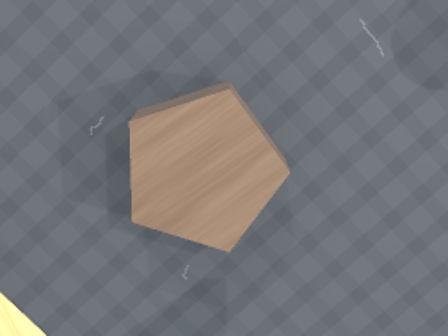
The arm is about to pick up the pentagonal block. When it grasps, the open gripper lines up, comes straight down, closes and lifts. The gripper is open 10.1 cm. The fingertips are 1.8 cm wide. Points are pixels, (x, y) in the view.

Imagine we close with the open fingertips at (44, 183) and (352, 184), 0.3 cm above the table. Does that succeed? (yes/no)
yes
